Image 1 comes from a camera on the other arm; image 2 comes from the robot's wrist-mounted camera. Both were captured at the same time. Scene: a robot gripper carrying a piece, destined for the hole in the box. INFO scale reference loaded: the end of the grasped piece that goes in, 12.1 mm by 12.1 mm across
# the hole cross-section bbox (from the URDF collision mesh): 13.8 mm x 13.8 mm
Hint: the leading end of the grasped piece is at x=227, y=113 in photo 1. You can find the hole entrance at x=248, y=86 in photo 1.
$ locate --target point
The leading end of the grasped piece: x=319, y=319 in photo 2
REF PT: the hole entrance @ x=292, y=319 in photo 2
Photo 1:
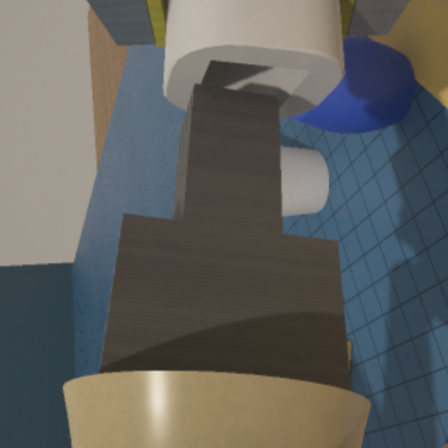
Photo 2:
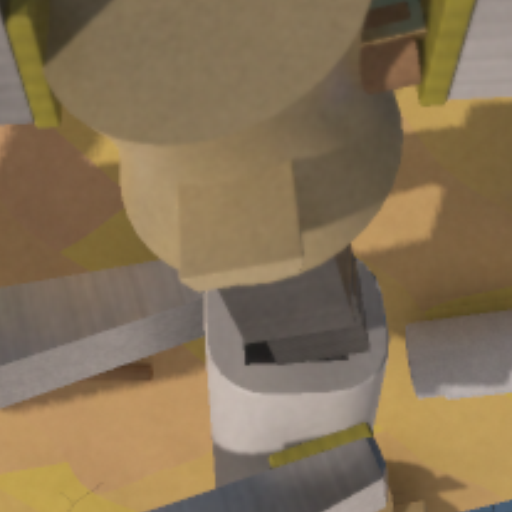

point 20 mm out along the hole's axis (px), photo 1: x=248, y=224
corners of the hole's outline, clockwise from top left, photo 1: x=210, y=60, x=310, y=70, x=279, y=108, x=193, y=100
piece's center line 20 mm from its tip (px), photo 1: x=222, y=240
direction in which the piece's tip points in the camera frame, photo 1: [0.05, -0.82, 0.57]
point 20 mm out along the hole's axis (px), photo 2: x=297, y=228
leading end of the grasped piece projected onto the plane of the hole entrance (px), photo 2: x=318, y=332
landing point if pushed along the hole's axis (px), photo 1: x=227, y=93

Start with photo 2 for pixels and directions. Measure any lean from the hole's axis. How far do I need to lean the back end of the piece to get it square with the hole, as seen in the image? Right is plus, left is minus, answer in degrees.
12°

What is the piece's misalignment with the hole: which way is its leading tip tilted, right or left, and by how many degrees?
Right, 12 degrees

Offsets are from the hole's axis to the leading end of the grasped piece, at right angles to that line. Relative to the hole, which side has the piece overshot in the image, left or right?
Right

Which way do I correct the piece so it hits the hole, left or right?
left

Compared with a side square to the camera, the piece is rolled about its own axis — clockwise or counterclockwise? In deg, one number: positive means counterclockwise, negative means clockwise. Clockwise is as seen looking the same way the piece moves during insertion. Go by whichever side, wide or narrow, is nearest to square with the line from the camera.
-12

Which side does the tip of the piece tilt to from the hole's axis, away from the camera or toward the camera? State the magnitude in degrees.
6° away

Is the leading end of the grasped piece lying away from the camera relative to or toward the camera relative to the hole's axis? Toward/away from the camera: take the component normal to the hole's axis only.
toward

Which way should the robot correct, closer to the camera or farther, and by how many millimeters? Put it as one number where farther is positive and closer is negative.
+1.8 mm

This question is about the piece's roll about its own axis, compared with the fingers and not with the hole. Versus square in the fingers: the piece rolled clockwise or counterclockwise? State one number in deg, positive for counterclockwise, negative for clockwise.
0

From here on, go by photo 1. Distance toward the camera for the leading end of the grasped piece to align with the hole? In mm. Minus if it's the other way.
2.7

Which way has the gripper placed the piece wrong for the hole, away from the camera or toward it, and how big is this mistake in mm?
Away from the camera, 2.7 mm.
